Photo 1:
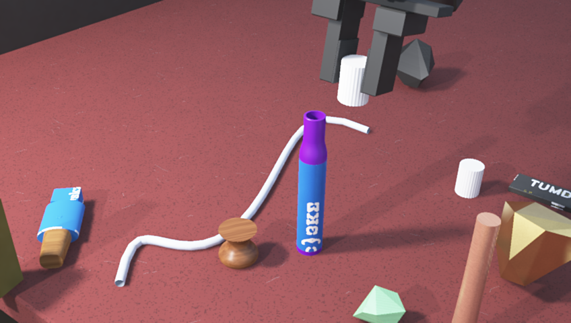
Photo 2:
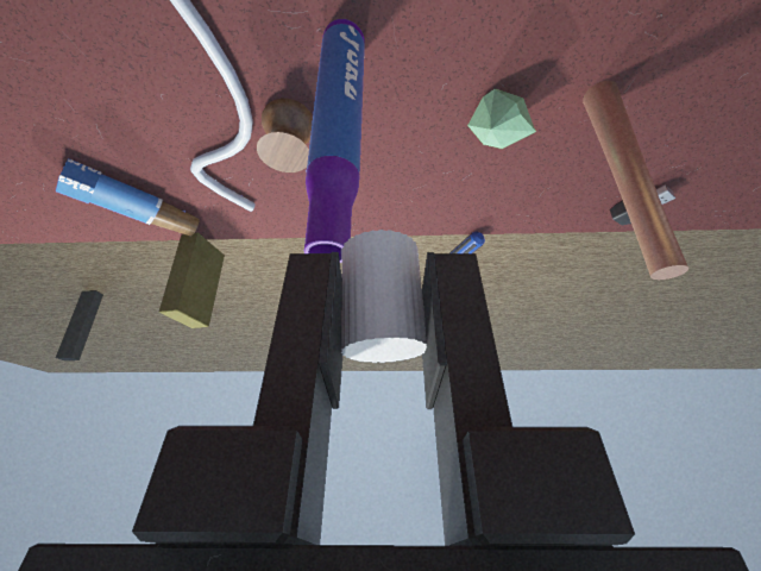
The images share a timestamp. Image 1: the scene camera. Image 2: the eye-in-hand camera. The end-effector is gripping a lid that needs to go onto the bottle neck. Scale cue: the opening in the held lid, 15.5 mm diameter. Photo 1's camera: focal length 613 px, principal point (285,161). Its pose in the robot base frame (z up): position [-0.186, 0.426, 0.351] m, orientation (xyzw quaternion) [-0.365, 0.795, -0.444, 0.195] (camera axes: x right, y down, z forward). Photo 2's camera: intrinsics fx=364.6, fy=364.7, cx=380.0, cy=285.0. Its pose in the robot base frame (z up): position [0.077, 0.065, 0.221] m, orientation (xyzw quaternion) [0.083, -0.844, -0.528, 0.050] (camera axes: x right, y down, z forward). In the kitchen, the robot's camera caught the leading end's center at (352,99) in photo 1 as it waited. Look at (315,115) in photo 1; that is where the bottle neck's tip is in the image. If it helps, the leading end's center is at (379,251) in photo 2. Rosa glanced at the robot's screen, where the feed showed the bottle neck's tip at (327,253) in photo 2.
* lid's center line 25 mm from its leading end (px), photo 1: (357,64)
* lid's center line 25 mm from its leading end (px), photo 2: (384,341)
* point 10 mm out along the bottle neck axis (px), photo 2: (324,280)
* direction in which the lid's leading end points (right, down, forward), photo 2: [-0.04, -0.90, 0.44]
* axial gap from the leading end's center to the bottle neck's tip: 10.5 mm
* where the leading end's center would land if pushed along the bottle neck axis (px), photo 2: (379,219)
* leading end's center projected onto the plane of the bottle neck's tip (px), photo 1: (351,113)

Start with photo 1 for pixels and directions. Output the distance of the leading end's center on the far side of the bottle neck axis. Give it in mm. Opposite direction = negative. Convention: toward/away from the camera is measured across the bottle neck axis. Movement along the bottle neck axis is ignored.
+6.3

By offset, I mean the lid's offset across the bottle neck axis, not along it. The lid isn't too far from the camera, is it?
Yes, it is.

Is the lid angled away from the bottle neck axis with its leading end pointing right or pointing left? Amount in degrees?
left, 2 degrees

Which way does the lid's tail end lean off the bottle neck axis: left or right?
right

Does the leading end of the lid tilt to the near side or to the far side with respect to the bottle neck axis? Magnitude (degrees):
far side, 1 degree

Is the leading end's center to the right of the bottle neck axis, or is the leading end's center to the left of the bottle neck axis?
right

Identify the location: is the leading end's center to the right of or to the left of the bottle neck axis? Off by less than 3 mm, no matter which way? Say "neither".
right

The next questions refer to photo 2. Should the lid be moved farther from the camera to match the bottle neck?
Yes

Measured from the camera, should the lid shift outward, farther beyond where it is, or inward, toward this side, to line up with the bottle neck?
Outward

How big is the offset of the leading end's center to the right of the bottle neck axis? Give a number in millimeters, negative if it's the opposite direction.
+15.5

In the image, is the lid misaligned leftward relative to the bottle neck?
No
